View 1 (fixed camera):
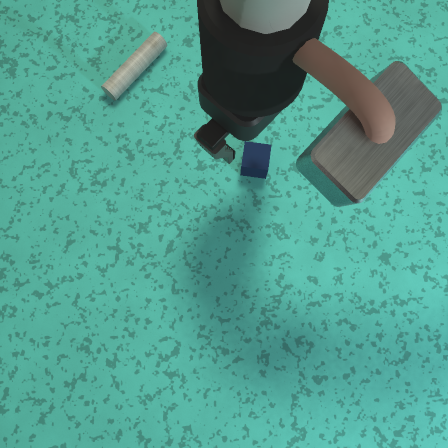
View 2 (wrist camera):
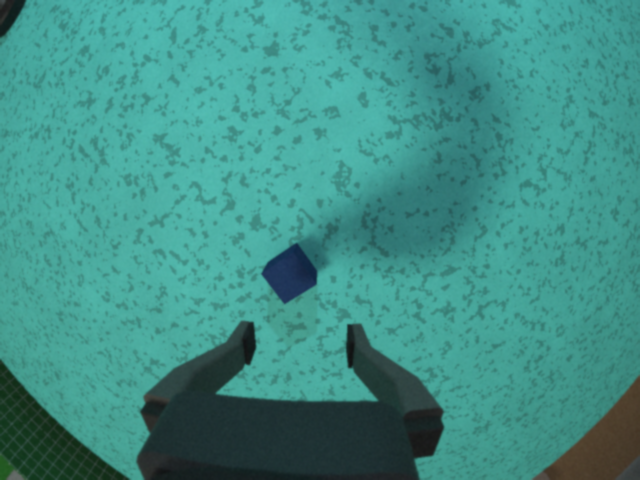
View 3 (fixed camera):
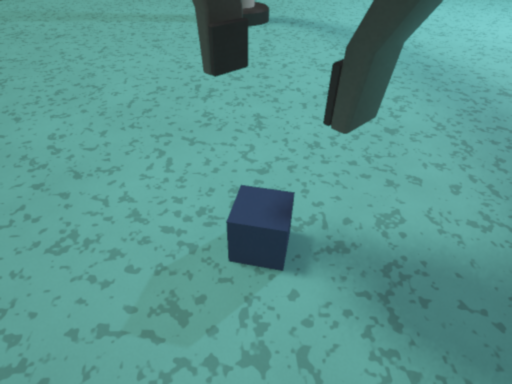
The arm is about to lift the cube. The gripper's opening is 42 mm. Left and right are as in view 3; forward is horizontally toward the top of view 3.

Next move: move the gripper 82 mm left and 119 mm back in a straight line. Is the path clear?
Yes
